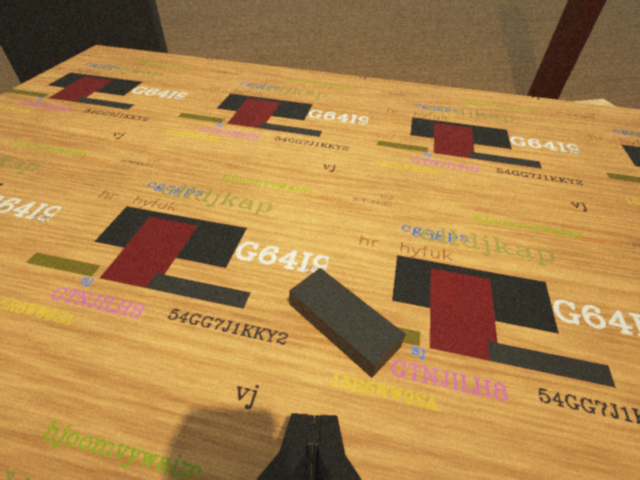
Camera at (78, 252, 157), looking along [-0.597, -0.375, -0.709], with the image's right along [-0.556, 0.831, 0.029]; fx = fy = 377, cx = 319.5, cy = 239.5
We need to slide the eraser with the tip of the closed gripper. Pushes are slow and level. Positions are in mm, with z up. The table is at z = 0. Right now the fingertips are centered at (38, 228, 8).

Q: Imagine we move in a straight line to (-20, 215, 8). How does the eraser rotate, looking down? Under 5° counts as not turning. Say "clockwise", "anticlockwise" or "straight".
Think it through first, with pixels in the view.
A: The push goes from (313, 434) to (361, 310).
In the view, it goes mostly up.
The center of mass is at (343, 318).
The push's line passes right of the center of mass.
Pushing up, right of the center of mass, turns it counterclockwise.
Answer: anticlockwise

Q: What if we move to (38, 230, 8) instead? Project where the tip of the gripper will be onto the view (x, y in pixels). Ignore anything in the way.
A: (319, 439)

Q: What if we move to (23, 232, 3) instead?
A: (342, 411)

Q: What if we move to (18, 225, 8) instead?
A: (336, 387)
